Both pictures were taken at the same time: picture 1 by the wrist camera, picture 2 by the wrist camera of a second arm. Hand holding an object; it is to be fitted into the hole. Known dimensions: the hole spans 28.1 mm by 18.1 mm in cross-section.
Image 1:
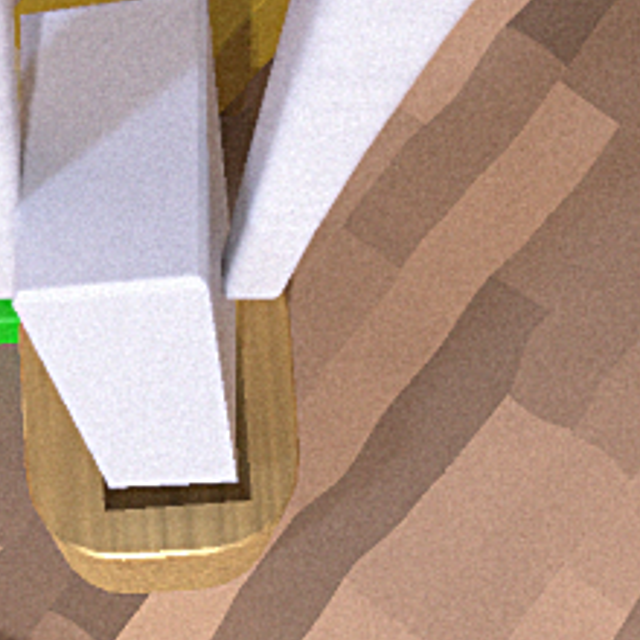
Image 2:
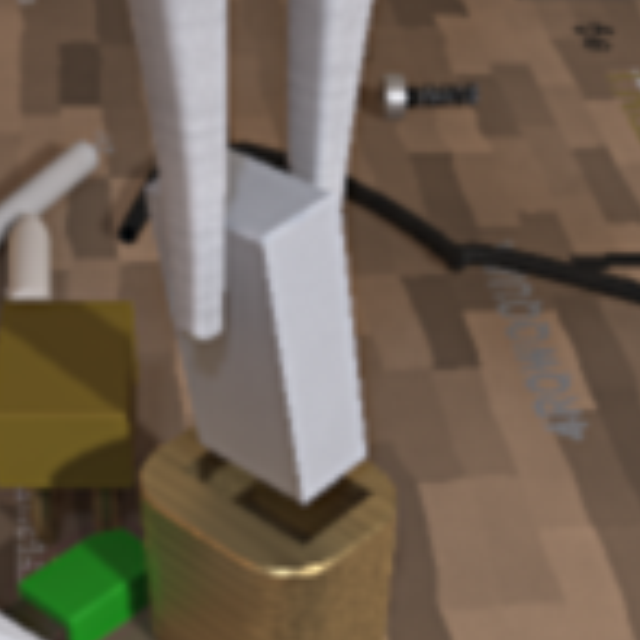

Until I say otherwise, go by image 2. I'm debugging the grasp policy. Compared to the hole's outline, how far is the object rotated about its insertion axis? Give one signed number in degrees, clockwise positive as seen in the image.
3°
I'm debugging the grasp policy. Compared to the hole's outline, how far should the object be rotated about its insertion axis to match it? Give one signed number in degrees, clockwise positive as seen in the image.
-3°
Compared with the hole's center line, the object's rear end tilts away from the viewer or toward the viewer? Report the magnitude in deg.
1 deg toward
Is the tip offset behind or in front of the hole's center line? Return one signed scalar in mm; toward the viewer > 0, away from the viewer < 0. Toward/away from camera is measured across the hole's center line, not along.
+0.5
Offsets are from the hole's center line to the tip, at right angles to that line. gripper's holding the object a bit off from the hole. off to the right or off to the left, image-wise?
to the right
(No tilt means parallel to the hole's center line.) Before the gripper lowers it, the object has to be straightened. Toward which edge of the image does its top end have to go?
Right
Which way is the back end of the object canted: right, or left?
It's canted left.
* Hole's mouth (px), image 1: (170, 395)
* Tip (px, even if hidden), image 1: (173, 385)
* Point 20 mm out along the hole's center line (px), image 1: (170, 337)
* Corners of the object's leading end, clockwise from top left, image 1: (118, 298), (229, 289), (230, 477), (116, 483)
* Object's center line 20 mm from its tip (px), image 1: (152, 307)
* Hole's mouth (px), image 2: (277, 481)
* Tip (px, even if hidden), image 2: (282, 452)
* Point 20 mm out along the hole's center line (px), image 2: (277, 383)
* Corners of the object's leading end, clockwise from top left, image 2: (206, 445), (262, 405), (360, 459), (304, 502)
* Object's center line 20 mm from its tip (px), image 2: (266, 351)
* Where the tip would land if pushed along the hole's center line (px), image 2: (282, 483)
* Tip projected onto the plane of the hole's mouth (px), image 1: (172, 402)
